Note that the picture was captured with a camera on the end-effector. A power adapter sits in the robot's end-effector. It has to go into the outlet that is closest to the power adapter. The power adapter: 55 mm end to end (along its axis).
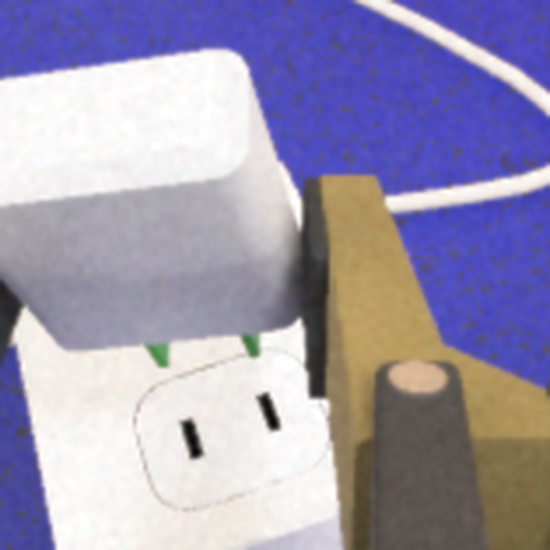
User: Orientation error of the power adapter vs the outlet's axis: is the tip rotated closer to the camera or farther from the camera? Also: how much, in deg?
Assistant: 8° farther
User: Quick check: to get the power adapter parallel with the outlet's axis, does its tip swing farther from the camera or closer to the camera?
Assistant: Closer
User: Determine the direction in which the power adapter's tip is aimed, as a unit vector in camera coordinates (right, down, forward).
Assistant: [0.19, 0.57, 0.80]
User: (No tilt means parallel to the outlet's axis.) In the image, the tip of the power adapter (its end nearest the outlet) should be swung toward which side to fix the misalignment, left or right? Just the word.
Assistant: left
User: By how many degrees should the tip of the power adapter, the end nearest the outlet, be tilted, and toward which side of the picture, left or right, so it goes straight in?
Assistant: 7° to the left
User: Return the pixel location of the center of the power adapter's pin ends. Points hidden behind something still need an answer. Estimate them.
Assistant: (210, 342)
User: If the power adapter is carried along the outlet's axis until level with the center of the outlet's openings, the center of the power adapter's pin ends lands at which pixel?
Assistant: (234, 442)
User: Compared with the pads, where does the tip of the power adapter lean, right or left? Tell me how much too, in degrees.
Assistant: 11° right
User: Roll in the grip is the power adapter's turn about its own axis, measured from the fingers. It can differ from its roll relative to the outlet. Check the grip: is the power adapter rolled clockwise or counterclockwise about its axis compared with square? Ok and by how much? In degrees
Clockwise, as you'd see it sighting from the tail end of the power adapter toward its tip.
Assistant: 1° counterclockwise
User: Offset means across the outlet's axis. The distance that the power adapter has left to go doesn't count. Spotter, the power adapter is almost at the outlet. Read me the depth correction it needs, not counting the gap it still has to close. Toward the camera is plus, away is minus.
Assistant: -3 mm
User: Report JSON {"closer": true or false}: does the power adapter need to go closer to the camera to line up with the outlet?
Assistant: {"closer": false}
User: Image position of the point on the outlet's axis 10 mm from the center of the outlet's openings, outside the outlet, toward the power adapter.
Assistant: (222, 391)
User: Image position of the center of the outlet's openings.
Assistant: (230, 425)
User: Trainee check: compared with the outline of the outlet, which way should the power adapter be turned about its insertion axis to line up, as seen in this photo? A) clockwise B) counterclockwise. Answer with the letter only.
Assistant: B
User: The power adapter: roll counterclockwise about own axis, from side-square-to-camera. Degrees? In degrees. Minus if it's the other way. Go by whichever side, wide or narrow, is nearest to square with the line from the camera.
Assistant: -27
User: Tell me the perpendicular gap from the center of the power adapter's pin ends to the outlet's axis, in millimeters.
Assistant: 3
